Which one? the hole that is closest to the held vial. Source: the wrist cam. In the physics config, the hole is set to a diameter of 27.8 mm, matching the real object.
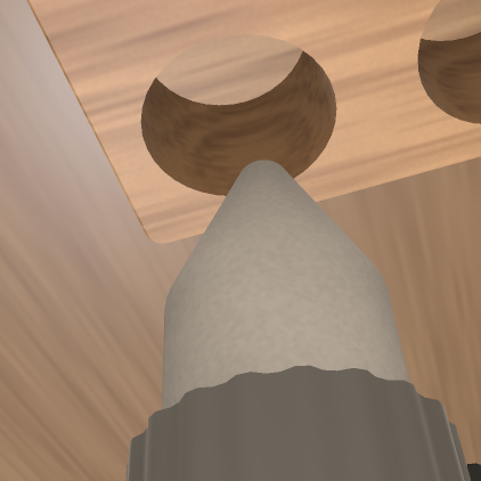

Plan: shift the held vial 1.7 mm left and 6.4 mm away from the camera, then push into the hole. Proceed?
No. That move goes the wrong way. Tilt the held vial's tail end 4° right, pivoting on its tip. Move the held vial 1.7 mm left and 6.4 mm toward the camera. Then push it straight in.
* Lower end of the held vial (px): (262, 177)
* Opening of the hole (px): (239, 121)
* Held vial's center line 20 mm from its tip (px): (274, 285)
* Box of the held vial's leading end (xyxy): [239, 160, 286, 194]
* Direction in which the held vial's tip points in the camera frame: [-0.05, -0.68, 0.73]
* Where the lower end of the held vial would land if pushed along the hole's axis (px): (258, 154)
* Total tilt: 4°
